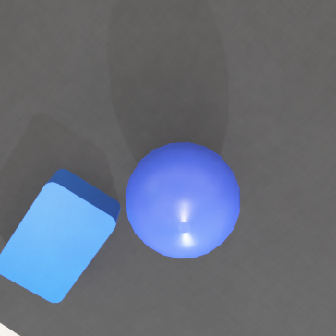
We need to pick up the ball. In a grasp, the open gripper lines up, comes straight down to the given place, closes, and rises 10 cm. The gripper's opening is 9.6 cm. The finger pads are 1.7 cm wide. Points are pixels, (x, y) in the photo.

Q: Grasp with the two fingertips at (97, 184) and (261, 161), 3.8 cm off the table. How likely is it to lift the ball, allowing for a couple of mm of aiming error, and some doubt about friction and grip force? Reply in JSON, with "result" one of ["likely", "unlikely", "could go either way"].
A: {"result": "likely"}
